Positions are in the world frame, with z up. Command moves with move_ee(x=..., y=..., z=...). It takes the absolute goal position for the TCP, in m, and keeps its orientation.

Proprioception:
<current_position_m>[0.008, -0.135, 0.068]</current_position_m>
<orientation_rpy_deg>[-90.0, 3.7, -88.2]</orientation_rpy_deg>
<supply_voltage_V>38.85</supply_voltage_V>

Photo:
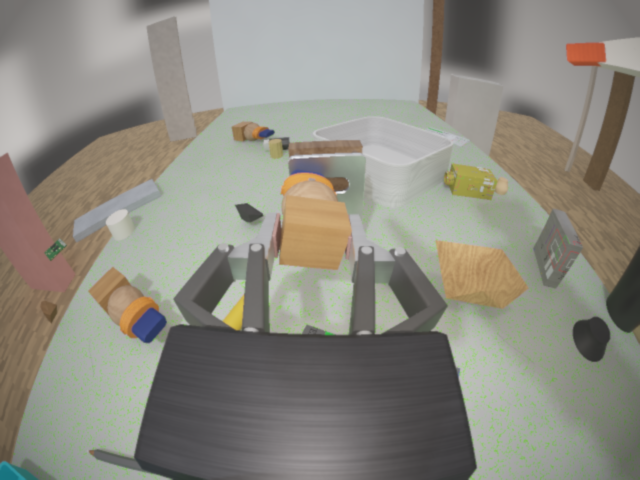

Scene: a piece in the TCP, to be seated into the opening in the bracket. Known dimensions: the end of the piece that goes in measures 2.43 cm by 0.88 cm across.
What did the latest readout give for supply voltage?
38.85 V
